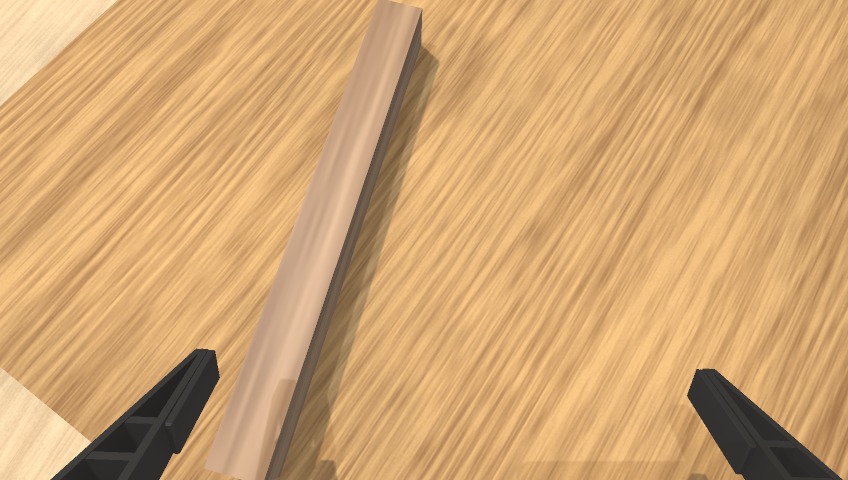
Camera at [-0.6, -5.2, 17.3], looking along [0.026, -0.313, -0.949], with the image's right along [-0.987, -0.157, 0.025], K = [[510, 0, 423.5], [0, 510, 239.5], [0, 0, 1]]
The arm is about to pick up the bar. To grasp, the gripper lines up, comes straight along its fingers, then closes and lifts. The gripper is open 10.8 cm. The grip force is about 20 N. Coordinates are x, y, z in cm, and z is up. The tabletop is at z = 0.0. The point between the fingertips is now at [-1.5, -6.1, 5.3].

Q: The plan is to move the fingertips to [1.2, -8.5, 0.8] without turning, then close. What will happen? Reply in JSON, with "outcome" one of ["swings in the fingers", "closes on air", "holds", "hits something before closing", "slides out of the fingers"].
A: {"outcome": "holds"}
